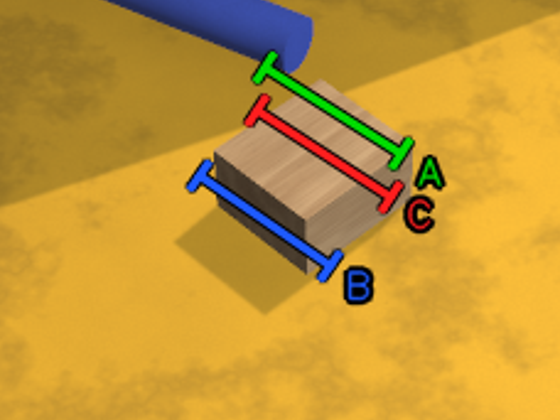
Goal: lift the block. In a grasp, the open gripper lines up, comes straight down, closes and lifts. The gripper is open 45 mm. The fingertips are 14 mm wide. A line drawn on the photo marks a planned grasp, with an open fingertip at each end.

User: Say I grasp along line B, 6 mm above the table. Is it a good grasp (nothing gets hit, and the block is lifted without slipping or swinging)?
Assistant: Yes.
